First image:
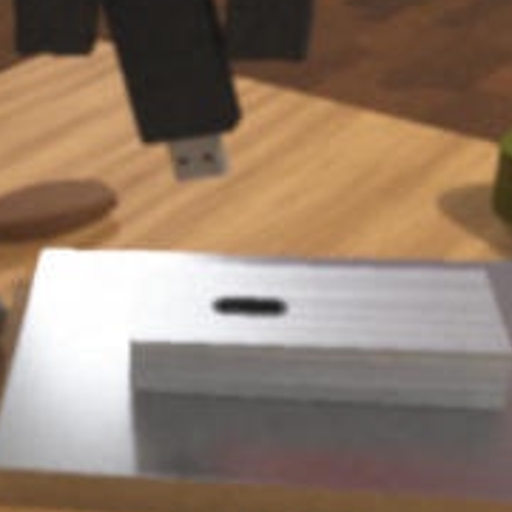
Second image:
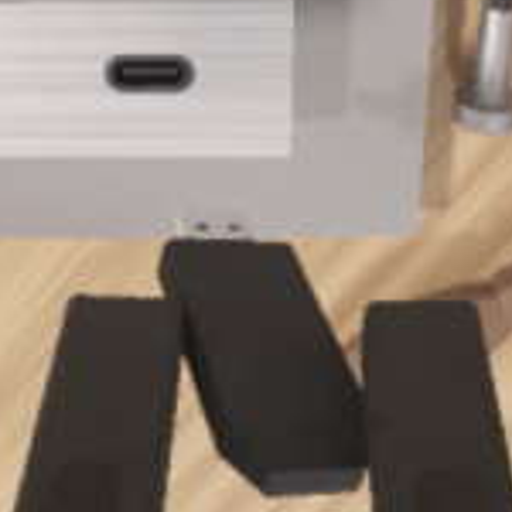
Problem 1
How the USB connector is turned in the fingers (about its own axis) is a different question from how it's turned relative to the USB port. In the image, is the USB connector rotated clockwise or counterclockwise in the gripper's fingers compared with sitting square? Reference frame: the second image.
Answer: clockwise

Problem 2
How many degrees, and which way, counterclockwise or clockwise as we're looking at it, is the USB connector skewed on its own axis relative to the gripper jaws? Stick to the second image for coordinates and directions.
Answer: 14 degrees clockwise

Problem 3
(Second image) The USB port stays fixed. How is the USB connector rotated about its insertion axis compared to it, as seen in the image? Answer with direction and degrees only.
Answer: clockwise 13 degrees

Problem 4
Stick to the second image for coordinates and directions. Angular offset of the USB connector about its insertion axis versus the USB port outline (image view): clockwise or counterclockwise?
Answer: clockwise

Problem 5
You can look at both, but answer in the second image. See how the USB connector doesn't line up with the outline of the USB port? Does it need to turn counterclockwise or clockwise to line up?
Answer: counterclockwise

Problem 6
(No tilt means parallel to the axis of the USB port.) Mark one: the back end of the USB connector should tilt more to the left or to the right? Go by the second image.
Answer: left

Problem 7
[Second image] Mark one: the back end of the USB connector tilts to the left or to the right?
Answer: right

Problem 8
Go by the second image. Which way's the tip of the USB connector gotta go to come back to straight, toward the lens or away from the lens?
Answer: Away

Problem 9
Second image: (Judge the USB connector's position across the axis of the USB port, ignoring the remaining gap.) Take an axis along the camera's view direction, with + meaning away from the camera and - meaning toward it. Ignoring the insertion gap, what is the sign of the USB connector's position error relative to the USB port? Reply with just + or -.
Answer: +

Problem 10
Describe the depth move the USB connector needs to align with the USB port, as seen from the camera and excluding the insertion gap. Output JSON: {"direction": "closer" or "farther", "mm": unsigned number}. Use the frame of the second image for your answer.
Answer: {"direction": "closer", "mm": 9.6}

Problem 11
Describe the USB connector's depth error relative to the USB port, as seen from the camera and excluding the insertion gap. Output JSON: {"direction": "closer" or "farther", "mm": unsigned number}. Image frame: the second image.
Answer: {"direction": "farther", "mm": 9.6}

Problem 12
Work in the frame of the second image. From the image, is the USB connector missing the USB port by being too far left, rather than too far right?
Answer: No
